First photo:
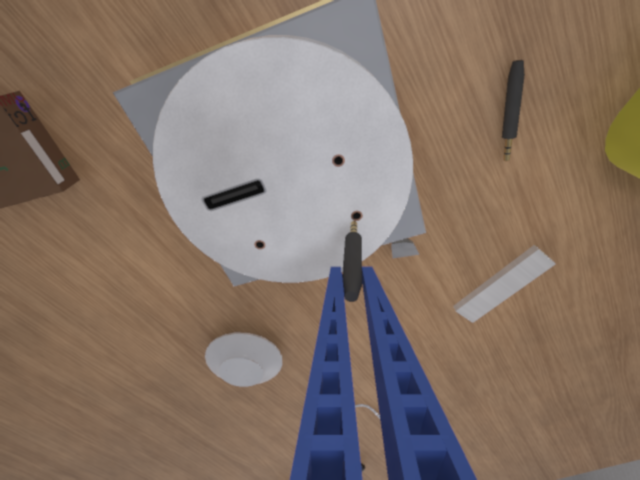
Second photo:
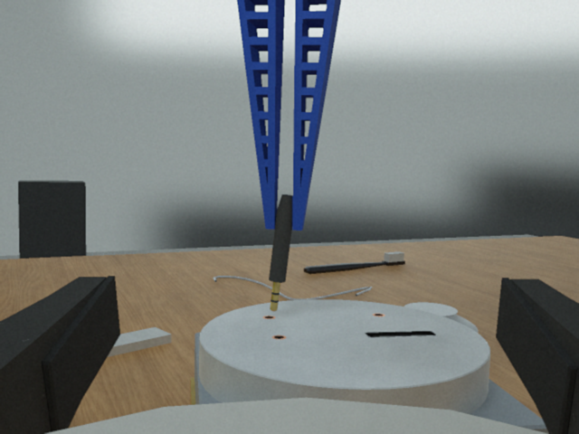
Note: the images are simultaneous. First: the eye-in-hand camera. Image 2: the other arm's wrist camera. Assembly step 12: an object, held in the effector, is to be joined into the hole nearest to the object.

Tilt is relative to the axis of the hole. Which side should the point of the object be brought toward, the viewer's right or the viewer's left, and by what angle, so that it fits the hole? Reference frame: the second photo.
The viewer's right, 6°

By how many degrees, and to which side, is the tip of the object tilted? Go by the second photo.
6° to the left

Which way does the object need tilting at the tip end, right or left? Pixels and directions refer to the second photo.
Right

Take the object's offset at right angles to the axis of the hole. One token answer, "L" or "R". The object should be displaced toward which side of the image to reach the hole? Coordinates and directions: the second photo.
L

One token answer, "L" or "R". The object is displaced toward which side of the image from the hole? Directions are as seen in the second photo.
R

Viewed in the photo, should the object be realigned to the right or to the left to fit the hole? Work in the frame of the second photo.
Left

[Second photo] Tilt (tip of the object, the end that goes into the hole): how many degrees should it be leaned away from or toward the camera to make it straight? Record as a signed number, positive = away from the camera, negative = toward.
-2°

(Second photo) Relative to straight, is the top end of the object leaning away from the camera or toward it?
It leans 2 degrees toward the camera.

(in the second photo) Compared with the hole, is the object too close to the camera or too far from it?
Too far

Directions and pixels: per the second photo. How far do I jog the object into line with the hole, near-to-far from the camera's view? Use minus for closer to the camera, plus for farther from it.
-2 mm
